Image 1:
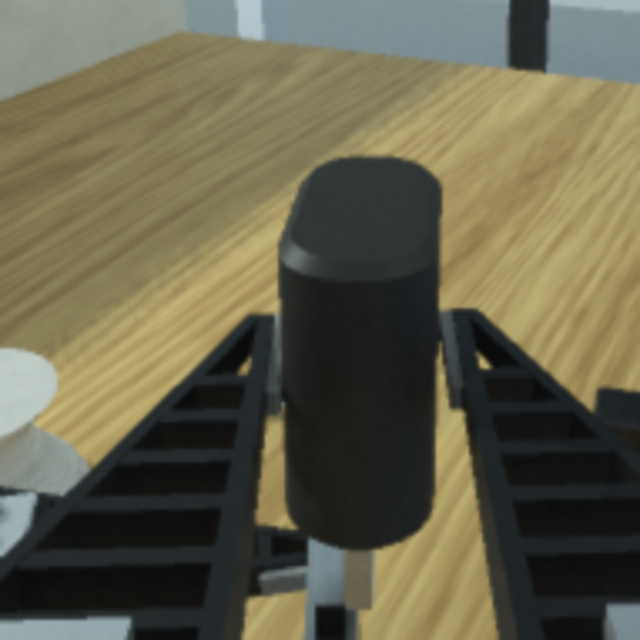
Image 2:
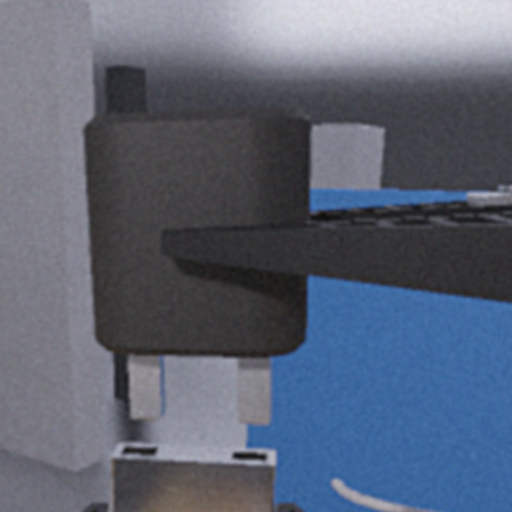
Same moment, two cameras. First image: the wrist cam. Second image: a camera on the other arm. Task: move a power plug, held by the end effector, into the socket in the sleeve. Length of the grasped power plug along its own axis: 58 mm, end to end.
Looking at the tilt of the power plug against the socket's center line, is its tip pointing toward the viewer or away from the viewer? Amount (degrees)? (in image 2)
toward, 1.1°

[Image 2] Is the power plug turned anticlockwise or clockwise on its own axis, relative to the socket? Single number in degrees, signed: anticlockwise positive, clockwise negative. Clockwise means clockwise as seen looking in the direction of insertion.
-5.2

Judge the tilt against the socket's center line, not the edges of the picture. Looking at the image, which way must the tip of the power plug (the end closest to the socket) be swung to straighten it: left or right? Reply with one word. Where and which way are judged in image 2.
left

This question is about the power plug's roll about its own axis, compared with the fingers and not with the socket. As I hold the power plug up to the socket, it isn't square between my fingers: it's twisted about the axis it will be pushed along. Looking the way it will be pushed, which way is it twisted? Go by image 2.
Clockwise

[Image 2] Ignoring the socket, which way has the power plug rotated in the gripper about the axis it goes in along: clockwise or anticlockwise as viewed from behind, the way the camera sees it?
clockwise

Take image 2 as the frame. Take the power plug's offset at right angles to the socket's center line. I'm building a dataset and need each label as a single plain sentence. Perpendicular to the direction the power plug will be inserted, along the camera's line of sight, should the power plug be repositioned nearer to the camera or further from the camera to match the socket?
It should be repositioned nearer to the camera.

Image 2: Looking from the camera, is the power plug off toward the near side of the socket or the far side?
Far side

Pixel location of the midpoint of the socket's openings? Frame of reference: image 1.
(332, 568)

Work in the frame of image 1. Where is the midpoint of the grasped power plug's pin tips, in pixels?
(365, 544)

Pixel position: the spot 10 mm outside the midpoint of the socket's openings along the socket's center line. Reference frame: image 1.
(330, 517)

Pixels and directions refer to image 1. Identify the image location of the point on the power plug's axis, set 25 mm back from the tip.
(365, 406)

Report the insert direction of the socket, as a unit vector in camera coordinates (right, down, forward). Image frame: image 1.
[0.02, 0.93, 0.36]

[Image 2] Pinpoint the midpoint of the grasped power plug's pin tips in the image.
(201, 419)

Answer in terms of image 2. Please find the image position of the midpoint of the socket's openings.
(194, 453)

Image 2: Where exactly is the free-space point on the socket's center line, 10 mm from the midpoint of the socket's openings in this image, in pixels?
(194, 405)

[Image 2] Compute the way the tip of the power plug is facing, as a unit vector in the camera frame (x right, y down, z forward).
[0.02, 0.96, 0.27]

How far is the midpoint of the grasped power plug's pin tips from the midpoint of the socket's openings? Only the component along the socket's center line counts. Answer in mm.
5.2 mm

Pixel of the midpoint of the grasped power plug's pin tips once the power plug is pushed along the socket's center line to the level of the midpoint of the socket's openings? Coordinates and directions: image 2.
(200, 443)

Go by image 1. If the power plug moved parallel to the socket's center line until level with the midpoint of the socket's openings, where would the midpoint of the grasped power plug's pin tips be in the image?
(366, 570)

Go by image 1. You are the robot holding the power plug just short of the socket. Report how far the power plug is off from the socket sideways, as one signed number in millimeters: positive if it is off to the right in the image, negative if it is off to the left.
+5.5 mm
